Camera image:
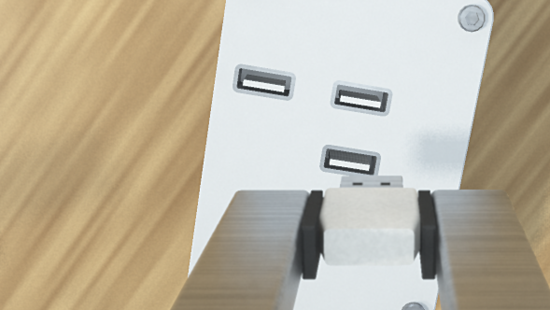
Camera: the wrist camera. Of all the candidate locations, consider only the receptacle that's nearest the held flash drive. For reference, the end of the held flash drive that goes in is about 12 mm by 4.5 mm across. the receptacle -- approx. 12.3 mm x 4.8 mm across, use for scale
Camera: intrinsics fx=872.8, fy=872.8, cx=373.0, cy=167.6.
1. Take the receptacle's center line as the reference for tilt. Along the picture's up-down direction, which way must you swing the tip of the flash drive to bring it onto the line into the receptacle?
Downward
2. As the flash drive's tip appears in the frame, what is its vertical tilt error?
Tip tilted up
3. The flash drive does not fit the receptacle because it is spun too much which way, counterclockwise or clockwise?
counterclockwise
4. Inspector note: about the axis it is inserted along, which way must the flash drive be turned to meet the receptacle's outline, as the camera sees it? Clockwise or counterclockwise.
clockwise
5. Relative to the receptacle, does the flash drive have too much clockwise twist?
No.
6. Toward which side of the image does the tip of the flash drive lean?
Right
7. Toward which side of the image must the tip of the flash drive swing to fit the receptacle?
Left
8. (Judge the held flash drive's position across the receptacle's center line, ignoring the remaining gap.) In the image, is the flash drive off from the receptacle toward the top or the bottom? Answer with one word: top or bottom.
top
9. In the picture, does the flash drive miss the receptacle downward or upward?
It misses upward in the picture.
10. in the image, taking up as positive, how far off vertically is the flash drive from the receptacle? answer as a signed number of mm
+3.2 mm
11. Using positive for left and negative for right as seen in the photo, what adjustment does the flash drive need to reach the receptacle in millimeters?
+2.6 mm
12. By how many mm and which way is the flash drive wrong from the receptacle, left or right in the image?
2.6 mm right
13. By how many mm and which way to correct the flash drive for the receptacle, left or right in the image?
2.6 mm left
